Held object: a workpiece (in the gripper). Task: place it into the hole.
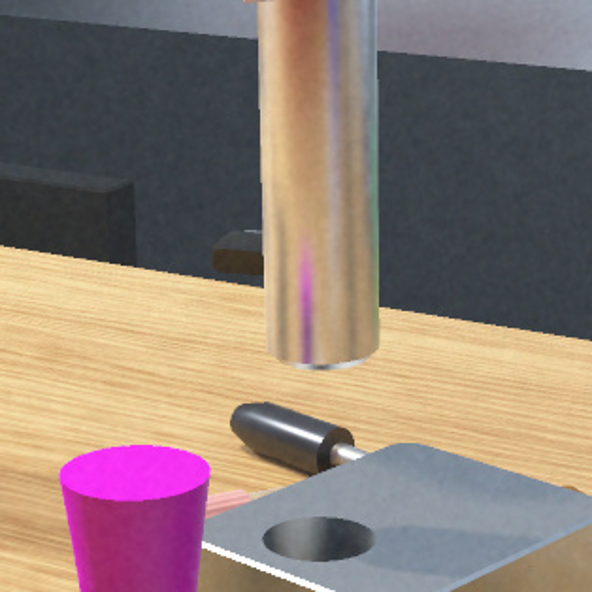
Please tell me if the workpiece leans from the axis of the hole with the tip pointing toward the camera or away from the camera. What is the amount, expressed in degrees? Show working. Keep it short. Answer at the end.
Tip at (322,354)
50 mm back along its center line: (317,39)
If it were straight, that would be at (321,38)
The difference has a component of 0.8 px toward the camera
At about 1.24 px/mm, that's 0.8 / 1.24 = 0.6 mm
Its upper end leans asin(0.6 / 50) = 1° that way, so its tip points away from the camera
Final answer: Away, 1°
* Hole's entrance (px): (319,538)
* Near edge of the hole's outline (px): (319,561)
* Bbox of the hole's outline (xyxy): [262, 516, 376, 561]
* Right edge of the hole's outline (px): (376,538)
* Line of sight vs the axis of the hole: 67°
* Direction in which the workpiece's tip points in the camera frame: [0.03, 0.94, 0.34]
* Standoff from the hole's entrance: 31.7 mm
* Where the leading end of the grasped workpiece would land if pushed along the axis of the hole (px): (323,540)
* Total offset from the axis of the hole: 0.9 mm
